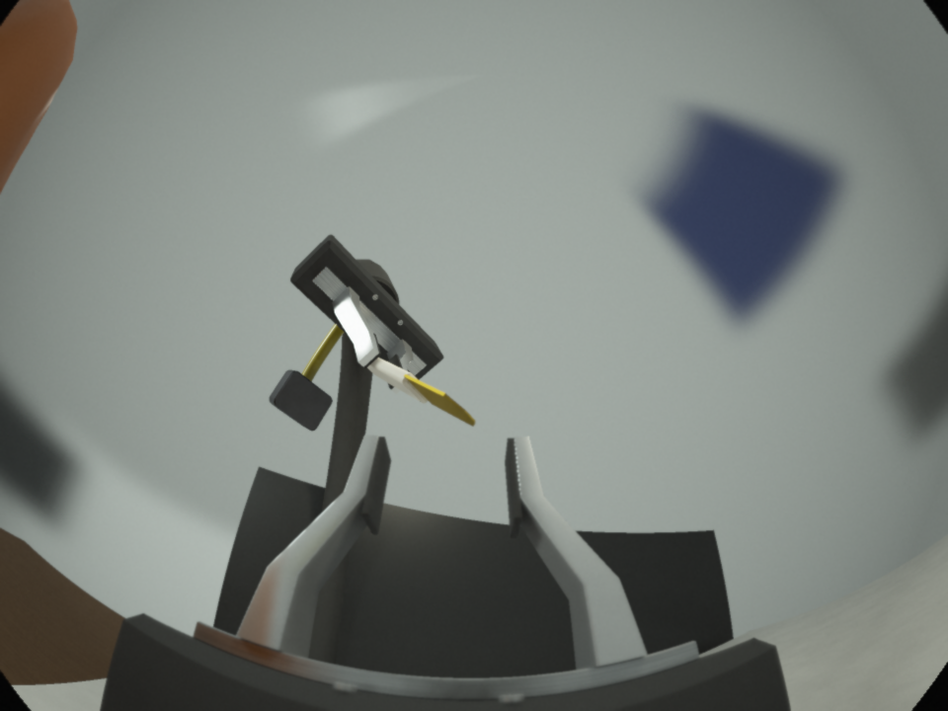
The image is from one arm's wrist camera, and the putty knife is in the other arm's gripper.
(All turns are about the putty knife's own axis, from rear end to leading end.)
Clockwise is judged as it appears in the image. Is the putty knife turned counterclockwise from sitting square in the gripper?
no
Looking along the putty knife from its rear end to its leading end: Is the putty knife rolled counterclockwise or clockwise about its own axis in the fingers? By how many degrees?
counterclockwise, 4 degrees
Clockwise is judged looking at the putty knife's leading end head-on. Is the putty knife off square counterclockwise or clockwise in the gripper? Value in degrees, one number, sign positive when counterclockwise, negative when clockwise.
-4
